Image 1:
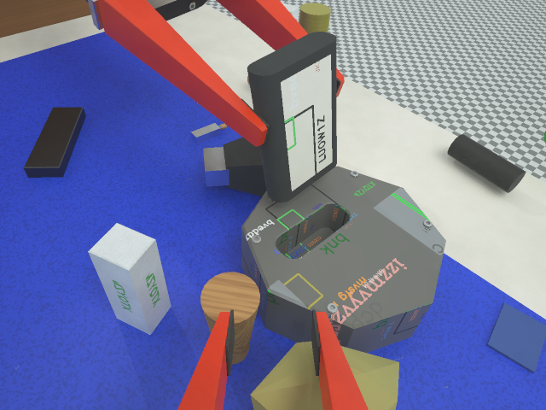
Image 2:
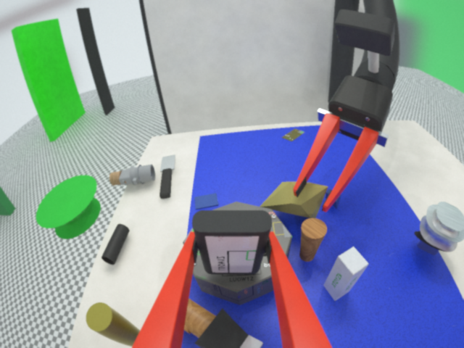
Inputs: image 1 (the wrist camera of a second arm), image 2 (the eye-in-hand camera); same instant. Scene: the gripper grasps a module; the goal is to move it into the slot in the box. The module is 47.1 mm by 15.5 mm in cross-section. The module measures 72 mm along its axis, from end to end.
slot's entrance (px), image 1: [314, 228]
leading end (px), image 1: [302, 177]
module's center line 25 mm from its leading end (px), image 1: [300, 140]
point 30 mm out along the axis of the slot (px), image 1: [321, 188]
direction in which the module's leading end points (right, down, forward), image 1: [0.11, 0.71, 0.69]
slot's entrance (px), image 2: [248, 249]
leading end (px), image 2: [231, 266]
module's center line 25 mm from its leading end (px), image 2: [231, 254]
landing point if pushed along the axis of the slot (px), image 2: [233, 272]
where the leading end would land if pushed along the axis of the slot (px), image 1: [300, 192]
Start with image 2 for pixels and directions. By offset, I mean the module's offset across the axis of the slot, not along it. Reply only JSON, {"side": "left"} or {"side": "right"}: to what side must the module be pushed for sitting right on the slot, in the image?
{"side": "right"}
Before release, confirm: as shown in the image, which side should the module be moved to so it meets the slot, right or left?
Right
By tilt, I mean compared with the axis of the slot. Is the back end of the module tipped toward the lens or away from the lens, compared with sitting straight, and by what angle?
Toward the lens, 8°
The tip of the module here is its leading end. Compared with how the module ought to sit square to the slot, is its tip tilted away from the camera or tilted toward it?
Away from the camera
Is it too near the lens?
Yes
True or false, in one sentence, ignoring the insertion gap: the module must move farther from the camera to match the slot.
True, it must move farther from the camera.
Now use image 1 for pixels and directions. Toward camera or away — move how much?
26 mm toward the camera.
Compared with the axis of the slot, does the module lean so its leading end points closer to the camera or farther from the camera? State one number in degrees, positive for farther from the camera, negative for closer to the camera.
0
